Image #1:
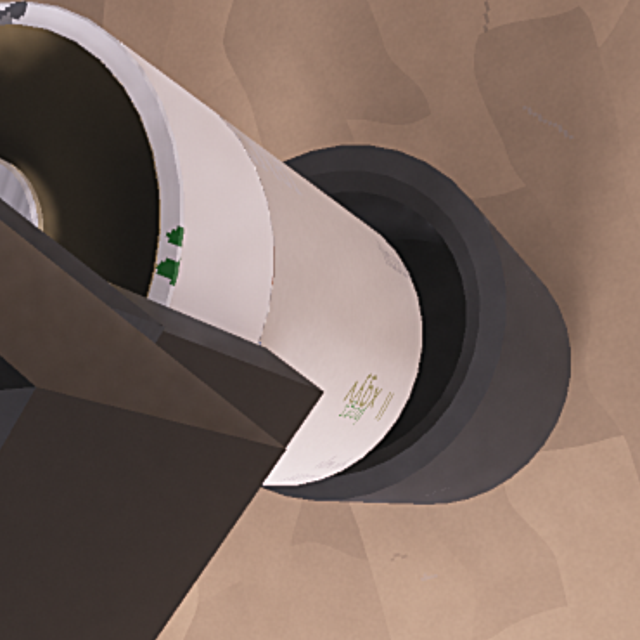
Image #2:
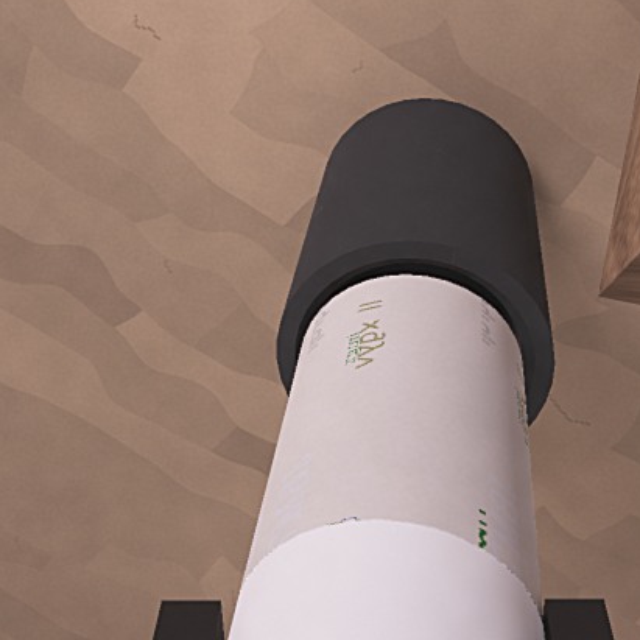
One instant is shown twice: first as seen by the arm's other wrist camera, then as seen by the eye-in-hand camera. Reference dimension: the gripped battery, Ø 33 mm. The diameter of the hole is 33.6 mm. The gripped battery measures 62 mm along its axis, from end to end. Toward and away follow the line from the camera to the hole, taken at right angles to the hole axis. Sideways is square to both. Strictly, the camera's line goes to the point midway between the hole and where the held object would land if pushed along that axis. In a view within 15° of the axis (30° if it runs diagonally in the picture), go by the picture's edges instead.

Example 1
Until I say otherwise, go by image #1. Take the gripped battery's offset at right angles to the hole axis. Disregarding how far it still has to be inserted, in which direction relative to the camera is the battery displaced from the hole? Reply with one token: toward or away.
away

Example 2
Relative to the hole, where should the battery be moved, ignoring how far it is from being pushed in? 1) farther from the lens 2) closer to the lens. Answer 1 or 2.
2
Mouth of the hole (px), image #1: x=326, y=326
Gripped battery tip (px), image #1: x=287, y=348
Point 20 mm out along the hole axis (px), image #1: x=266, y=298
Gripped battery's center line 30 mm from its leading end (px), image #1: x=174, y=308
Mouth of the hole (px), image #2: x=413, y=361
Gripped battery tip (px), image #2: x=410, y=368
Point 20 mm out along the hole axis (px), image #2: x=406, y=453
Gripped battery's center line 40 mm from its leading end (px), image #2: x=391, y=598
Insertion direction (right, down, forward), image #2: [0.09, -0.37, 0.92]
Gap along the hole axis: 0.72 cm
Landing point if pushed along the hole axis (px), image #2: x=413, y=338
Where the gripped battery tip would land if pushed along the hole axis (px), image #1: x=307, y=355
